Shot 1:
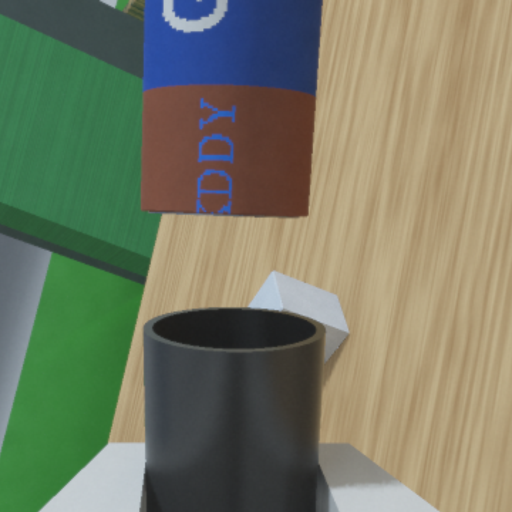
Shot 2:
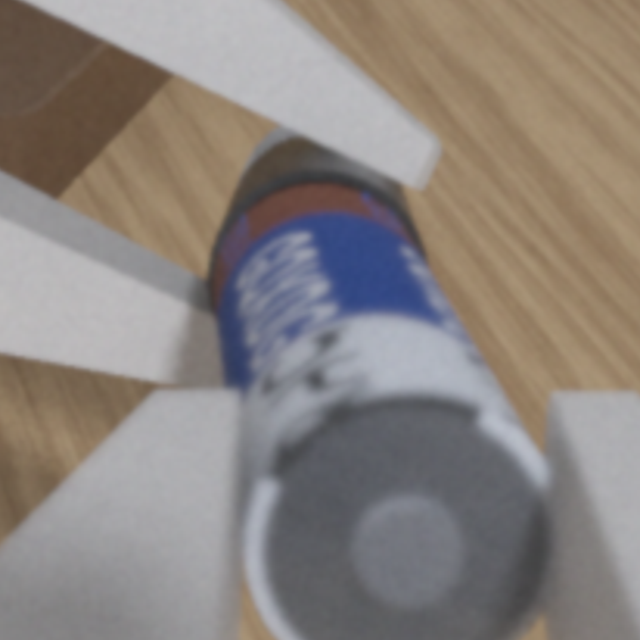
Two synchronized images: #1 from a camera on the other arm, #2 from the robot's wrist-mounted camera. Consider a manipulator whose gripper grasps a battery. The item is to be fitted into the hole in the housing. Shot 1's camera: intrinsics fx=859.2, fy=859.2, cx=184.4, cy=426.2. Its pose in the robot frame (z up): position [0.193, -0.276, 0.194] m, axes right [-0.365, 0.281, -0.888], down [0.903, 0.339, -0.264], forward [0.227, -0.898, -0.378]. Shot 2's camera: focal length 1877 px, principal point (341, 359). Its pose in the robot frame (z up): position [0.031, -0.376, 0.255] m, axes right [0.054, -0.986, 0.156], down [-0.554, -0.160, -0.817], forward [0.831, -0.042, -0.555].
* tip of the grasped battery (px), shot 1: (224, 215)
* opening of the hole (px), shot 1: (234, 327)
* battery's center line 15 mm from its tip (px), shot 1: (229, 88)
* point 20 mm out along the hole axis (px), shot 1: (237, 169)
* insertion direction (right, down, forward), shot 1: [0.00, 0.94, 0.35]
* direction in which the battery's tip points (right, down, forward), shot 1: [-0.03, 0.97, 0.25]
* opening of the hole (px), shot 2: (318, 280)
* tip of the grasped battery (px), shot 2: (317, 286)
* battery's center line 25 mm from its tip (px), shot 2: (340, 355)
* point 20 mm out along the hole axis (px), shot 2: (317, 314)
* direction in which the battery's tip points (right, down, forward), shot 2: [-0.09, -0.28, 0.96]
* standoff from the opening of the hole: 14.5 mm
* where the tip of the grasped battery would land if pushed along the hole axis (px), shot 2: (317, 264)
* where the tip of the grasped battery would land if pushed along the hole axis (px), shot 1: (222, 328)

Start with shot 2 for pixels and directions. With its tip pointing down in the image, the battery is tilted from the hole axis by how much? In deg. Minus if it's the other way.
-5

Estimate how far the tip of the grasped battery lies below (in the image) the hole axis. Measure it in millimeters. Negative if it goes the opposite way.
-1.8

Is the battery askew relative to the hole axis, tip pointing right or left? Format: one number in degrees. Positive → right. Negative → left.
-5

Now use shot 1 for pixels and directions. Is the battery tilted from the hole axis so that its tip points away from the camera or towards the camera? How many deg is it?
7° towards
